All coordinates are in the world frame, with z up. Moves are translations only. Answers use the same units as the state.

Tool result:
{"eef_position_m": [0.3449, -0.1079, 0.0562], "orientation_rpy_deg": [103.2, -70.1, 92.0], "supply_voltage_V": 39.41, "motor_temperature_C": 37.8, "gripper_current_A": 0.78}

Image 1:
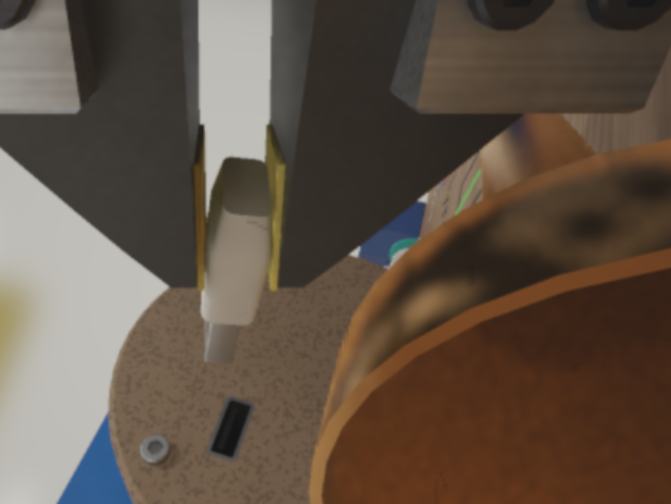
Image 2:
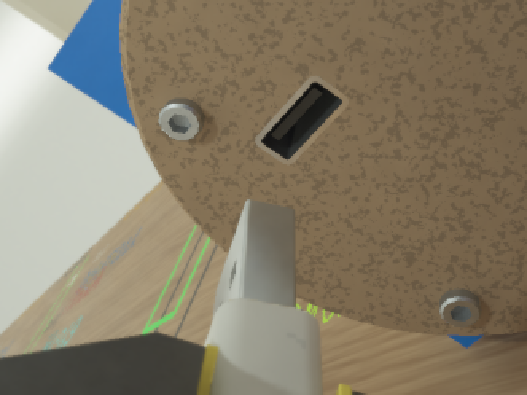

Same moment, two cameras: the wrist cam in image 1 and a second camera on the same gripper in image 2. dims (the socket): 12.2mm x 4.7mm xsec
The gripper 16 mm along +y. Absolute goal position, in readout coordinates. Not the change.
[0.3449, -0.0919, 0.0562]
